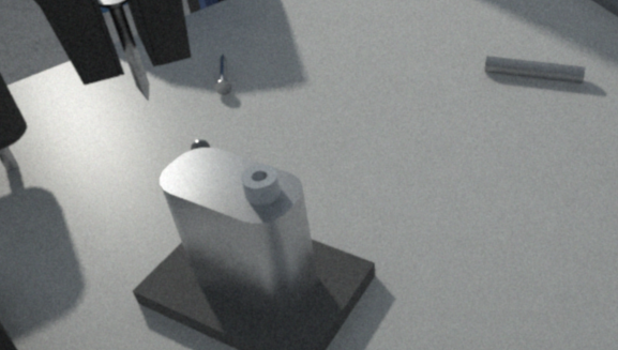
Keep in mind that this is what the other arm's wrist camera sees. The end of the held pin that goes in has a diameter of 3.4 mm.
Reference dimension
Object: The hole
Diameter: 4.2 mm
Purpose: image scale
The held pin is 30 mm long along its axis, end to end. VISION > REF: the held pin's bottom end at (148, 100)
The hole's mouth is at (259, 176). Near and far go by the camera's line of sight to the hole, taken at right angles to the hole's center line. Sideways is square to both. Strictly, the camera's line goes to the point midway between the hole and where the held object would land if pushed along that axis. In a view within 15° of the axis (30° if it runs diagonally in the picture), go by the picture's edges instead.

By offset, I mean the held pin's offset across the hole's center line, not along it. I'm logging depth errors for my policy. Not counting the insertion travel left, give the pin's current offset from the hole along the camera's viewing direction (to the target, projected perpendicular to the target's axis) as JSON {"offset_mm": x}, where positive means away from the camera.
{"offset_mm": 31.0}
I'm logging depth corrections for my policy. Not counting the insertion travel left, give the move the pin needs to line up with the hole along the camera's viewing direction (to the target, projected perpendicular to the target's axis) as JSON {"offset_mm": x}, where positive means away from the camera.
{"offset_mm": -31.0}
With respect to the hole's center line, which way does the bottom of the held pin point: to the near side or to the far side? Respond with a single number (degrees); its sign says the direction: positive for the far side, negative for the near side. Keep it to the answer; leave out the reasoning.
0
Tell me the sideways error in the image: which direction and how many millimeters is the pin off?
Left, 22.0 mm
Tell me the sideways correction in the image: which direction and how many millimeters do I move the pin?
Right, 22.0 mm
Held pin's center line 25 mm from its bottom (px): (119, 17)
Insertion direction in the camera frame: [0.00, 0.74, 0.67]
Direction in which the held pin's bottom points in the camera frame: [0.01, 0.74, 0.67]
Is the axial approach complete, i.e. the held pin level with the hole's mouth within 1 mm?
No
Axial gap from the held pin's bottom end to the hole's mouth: 0.0104 m
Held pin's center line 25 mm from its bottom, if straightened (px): (119, 17)
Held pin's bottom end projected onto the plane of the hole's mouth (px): (158, 130)
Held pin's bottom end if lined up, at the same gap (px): (252, 145)
